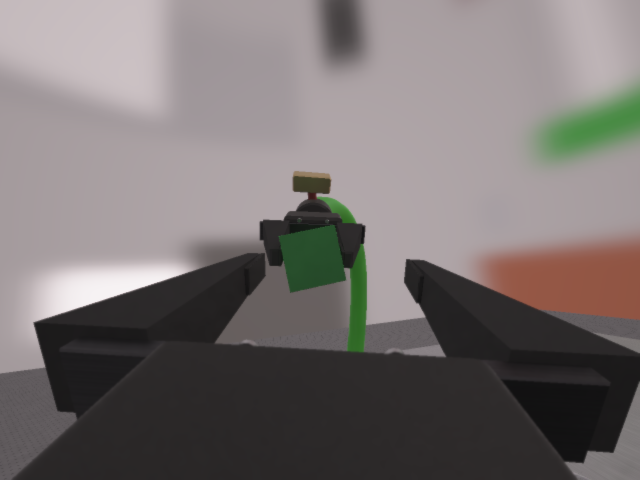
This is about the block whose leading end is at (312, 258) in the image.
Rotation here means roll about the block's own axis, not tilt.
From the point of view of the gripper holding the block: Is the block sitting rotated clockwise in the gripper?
yes
